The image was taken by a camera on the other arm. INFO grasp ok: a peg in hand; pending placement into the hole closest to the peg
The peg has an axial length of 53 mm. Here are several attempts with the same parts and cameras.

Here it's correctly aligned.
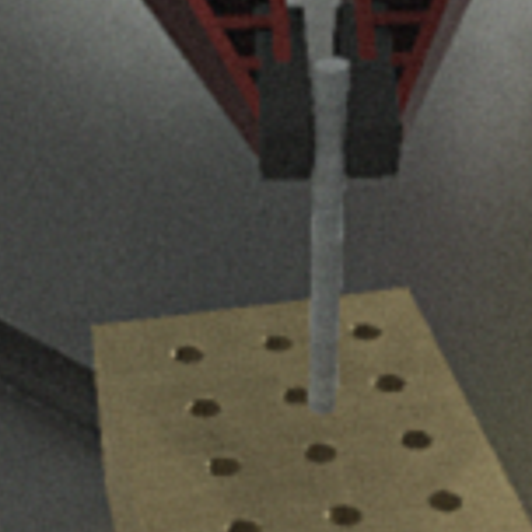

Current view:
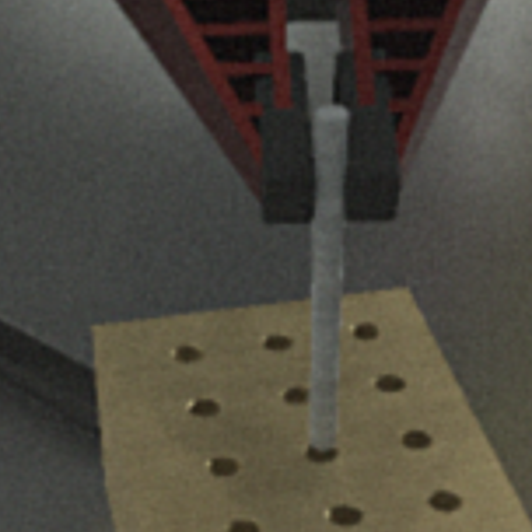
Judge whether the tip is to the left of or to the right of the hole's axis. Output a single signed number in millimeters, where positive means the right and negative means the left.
0.2

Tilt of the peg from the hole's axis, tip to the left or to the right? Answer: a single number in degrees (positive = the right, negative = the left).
0

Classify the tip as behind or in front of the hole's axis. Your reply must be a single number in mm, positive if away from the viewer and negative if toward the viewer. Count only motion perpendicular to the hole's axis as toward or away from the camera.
0.2

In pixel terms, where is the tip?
(322, 440)

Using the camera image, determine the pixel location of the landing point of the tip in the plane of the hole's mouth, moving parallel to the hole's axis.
(322, 451)

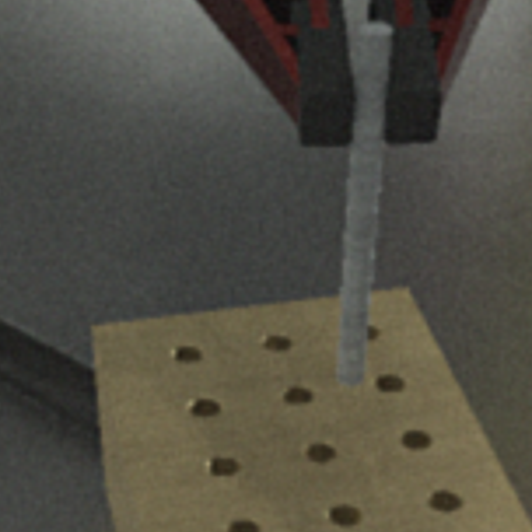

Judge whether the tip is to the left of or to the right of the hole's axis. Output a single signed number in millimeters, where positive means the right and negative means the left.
4.0

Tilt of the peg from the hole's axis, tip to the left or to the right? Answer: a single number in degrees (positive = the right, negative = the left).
-1

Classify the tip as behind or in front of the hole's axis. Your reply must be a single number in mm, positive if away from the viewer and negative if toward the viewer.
2.7

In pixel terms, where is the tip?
(350, 378)

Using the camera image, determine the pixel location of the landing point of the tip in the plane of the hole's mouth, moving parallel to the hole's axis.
(347, 442)

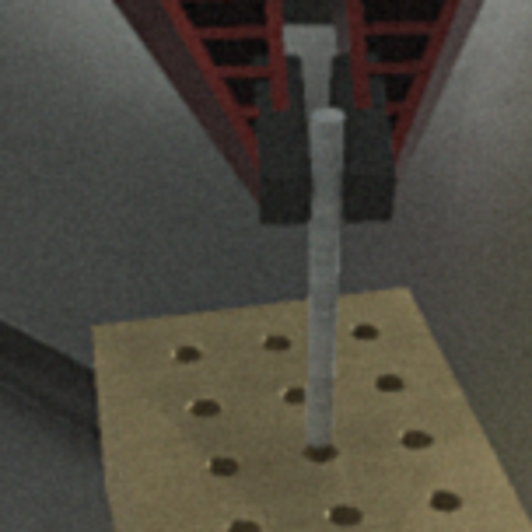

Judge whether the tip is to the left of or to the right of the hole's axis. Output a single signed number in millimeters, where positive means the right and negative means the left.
-0.3

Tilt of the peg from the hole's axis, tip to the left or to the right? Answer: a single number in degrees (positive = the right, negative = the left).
0

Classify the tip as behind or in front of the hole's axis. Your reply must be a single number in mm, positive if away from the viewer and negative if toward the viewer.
2.9

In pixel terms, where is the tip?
(319, 438)

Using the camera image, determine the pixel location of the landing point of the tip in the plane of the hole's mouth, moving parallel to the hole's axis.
(319, 440)

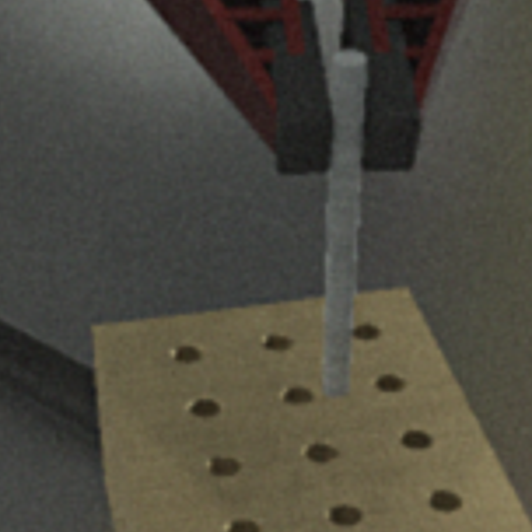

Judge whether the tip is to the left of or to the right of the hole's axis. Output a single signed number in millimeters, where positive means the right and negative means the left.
1.9

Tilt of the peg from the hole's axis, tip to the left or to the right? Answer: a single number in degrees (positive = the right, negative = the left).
0

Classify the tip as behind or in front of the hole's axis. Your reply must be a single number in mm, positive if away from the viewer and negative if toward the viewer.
1.9

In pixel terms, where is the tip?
(335, 389)

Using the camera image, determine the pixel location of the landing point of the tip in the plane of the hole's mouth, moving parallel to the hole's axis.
(333, 444)

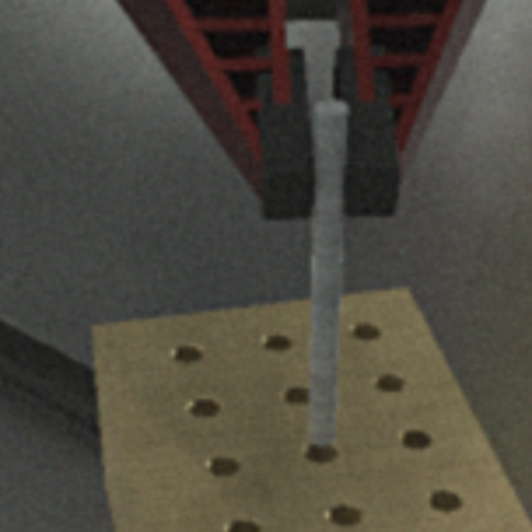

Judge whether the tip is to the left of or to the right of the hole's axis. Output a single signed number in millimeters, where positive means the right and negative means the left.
0.1

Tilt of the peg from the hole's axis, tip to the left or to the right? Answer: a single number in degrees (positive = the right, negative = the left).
0

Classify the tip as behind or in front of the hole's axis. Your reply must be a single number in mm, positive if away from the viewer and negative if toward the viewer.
-0.1

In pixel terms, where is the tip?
(322, 437)

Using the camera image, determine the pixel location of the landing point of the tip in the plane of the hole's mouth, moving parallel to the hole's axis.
(321, 452)

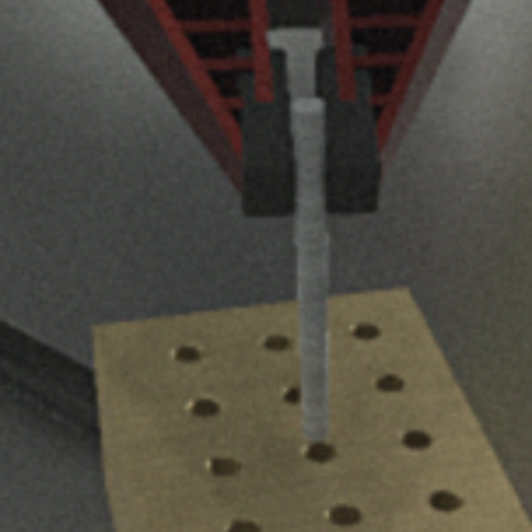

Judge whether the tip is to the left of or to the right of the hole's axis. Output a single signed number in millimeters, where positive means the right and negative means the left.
-0.8

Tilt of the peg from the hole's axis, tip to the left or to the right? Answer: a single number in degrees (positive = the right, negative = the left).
2

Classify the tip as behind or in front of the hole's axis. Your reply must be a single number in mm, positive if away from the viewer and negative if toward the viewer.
1.5

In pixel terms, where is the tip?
(316, 432)

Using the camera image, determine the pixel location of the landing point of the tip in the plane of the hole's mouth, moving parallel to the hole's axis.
(315, 446)
